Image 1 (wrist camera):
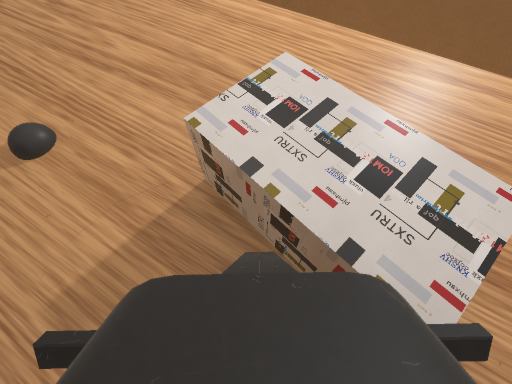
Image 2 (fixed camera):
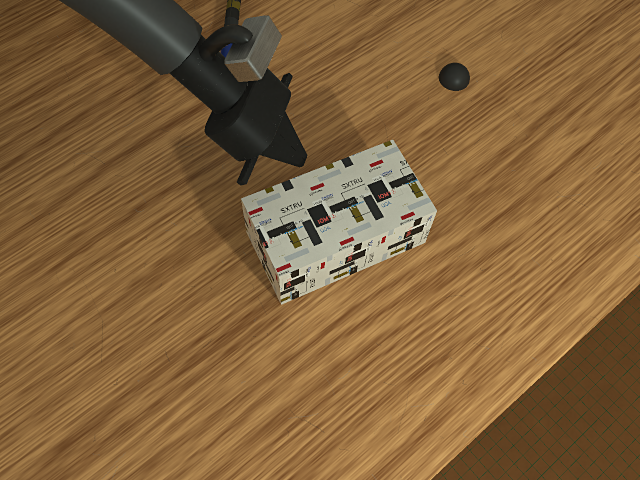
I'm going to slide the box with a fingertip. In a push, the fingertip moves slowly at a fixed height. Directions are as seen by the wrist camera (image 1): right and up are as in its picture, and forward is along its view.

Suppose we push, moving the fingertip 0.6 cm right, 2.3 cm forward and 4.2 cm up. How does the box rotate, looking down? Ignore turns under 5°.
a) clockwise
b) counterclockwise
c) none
a
